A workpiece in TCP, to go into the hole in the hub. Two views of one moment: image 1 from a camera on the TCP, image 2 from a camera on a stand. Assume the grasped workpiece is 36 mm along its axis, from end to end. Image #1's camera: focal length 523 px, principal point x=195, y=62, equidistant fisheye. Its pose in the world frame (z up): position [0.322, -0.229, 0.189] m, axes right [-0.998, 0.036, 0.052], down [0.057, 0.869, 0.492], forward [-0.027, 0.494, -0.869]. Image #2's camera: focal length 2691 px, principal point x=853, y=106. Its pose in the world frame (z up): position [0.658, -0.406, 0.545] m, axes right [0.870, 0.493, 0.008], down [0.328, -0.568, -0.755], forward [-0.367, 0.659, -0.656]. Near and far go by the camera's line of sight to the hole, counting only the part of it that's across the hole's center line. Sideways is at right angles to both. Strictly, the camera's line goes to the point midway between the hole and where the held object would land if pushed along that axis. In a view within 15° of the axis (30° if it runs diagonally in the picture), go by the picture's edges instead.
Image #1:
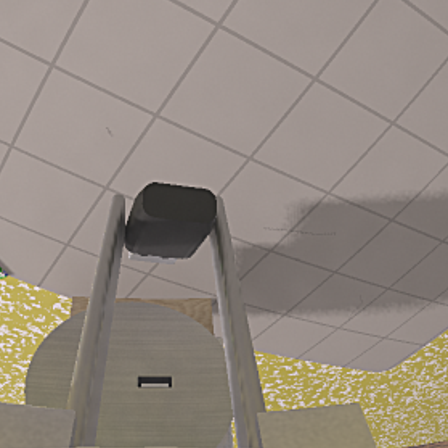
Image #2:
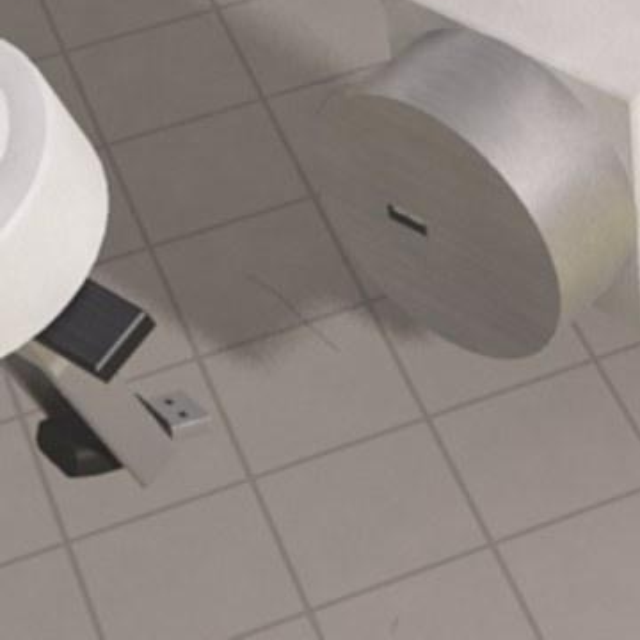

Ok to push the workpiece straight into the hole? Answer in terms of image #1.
No. Swing the workpiece's rear end 10° left and 22° away from the camera, pivoting on its leading end. Shift the workpiece 3.1 mm toward the camera. Then slide it straight in.
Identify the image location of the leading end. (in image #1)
x=151, y=254
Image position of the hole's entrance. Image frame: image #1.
x=154, y=382
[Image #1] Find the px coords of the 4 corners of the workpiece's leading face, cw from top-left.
x=129, y=243, x=174, y=248, x=173, y=264, x=128, y=259
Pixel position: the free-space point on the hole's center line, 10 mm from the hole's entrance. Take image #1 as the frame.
x=154, y=370
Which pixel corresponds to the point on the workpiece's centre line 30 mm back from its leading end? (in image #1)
x=174, y=212
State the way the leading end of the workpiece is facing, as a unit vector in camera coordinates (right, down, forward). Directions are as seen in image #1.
[-0.23, 0.61, 0.76]
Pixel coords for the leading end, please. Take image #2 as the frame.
x=195, y=410
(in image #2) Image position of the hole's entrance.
x=407, y=220
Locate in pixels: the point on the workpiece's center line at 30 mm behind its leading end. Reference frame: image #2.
x=78, y=443
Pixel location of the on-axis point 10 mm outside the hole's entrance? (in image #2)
x=378, y=244
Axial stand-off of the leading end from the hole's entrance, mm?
71.0 mm
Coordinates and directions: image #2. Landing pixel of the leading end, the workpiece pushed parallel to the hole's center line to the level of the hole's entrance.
x=408, y=229
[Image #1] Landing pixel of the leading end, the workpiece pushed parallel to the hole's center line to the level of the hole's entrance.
x=155, y=374
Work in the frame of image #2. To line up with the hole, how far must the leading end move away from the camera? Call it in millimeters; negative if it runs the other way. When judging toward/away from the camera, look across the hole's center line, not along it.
-2.5
